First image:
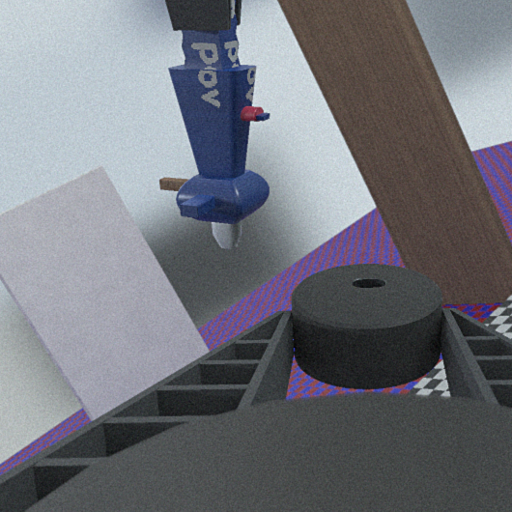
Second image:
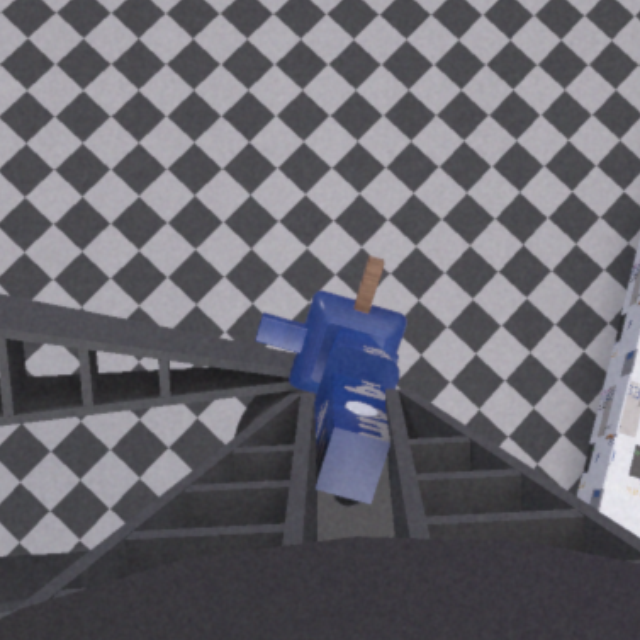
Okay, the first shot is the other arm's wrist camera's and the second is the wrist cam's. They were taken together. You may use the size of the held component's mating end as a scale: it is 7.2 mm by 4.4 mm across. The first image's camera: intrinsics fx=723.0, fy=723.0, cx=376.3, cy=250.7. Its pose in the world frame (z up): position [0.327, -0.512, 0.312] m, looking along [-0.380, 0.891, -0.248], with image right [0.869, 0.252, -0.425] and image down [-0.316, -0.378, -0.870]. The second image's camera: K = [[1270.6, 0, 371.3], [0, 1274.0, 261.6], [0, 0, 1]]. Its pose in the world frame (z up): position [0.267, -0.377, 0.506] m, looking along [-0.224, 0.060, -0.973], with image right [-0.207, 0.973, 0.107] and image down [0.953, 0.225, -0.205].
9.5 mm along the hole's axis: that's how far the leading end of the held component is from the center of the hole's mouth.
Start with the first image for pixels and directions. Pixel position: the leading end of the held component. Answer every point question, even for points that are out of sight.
(228, 247)
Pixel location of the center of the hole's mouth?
(368, 282)
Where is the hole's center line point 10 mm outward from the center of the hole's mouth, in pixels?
(368, 244)
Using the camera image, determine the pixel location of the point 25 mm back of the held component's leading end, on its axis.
(219, 145)
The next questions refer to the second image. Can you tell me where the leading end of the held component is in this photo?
(346, 328)
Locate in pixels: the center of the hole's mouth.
(348, 486)
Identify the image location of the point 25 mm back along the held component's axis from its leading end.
(348, 372)
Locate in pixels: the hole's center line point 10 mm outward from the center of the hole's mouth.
(349, 508)
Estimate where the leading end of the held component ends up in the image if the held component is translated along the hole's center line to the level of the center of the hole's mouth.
(345, 313)
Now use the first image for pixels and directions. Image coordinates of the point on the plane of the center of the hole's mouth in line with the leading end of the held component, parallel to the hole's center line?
(231, 282)
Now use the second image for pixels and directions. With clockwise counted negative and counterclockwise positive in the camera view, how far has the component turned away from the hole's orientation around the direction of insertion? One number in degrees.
-19.2°
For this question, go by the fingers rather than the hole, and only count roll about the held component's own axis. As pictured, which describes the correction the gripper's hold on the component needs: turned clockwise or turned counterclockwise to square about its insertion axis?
It needs to be turned counterclockwise.
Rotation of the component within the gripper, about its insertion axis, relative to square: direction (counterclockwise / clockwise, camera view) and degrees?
clockwise, 19.2°
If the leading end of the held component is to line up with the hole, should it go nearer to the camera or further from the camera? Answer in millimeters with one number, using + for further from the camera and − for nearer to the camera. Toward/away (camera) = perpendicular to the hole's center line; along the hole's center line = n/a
34
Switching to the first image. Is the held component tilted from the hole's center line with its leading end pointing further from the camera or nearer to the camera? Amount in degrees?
0.0 degrees
